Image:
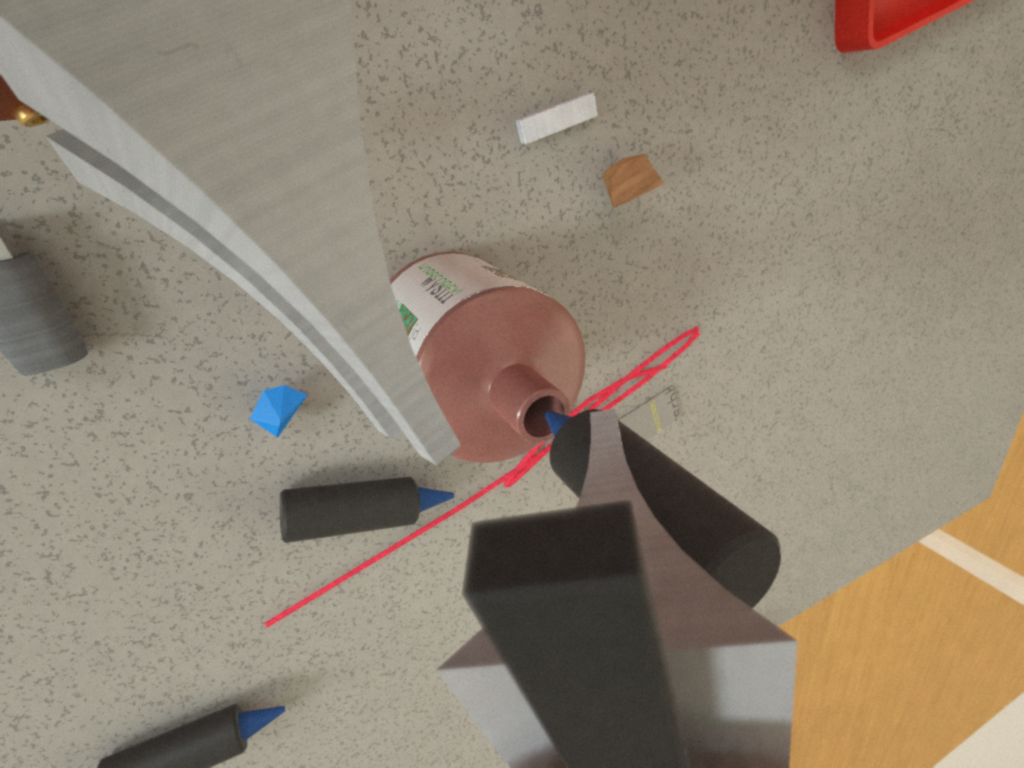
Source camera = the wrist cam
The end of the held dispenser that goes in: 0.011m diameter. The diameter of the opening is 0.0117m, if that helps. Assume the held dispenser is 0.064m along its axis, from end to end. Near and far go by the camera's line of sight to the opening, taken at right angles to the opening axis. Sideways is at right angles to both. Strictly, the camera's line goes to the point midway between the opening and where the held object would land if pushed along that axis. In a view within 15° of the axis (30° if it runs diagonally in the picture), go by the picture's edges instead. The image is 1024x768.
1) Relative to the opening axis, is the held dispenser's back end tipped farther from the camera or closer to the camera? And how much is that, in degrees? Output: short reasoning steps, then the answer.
Tip at [548, 414]
50 mm back along its center line: [683, 531]
If it were straight, that would be at [684, 536]
The difference has a component of 3.5 px closer to the camera
At about 3.23 px/mm, that's 3.5 / 3.23 = 1.1 mm
Its back end leans asin(1.1 / 50) = 1° that way, so its tip points farther from the camera
So: 1 degree closer

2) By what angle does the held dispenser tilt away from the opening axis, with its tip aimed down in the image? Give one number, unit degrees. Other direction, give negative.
0

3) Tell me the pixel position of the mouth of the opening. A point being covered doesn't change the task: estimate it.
[544, 416]

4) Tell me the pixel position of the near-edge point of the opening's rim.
[530, 404]

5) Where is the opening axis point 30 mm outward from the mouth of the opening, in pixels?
[613, 479]

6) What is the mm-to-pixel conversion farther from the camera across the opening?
3.1

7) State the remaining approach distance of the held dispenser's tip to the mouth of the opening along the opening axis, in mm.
0.2 mm

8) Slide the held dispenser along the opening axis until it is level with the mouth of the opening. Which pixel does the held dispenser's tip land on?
[548, 414]
